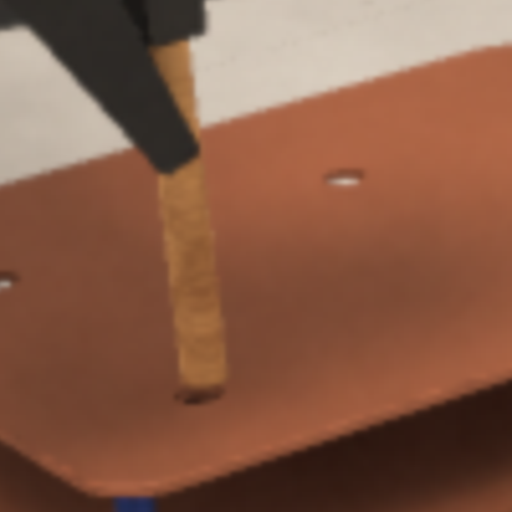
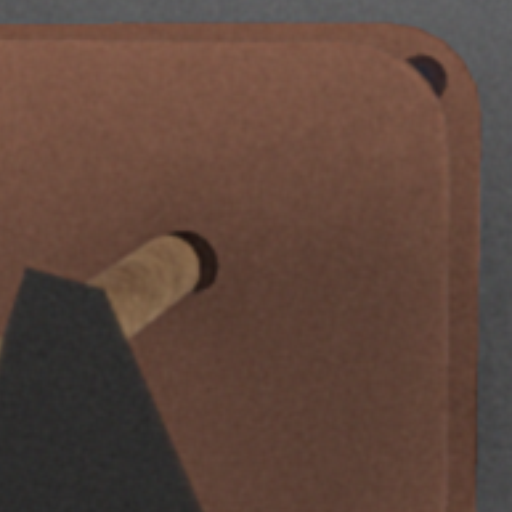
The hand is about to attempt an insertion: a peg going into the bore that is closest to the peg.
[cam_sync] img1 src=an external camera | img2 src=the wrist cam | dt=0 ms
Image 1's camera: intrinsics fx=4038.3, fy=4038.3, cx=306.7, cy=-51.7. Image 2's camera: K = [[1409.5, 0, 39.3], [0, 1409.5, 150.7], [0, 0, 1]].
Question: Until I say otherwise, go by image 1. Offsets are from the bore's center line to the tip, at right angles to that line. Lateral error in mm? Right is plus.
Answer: 1 mm
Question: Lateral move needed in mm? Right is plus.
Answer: -1 mm
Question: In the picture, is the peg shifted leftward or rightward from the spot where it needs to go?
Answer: It's shifted rightward.
